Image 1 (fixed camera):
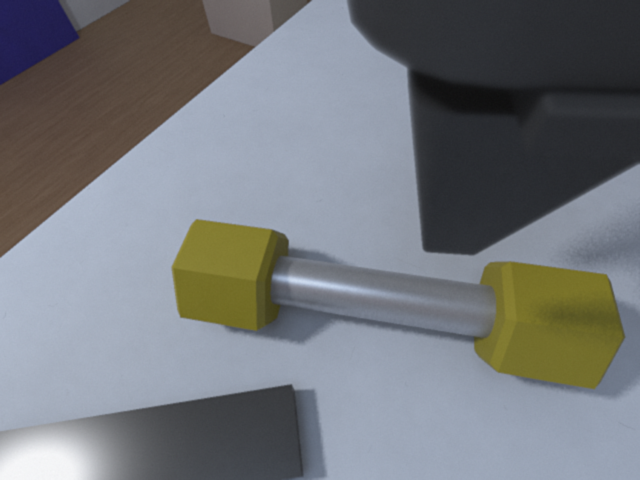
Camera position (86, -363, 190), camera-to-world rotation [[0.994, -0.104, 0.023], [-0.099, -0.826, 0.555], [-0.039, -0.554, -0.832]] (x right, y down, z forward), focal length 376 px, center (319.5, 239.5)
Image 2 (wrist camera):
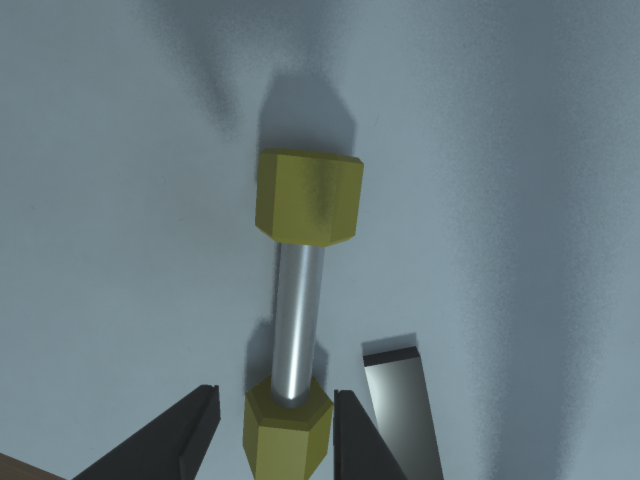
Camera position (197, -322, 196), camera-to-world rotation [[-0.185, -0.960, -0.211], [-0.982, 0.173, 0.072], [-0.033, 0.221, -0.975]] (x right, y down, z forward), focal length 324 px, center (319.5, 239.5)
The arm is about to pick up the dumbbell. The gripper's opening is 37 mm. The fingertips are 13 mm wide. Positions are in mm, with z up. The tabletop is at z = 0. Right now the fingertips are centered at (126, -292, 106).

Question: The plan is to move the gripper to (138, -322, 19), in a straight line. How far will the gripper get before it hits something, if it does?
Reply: About 76 mm
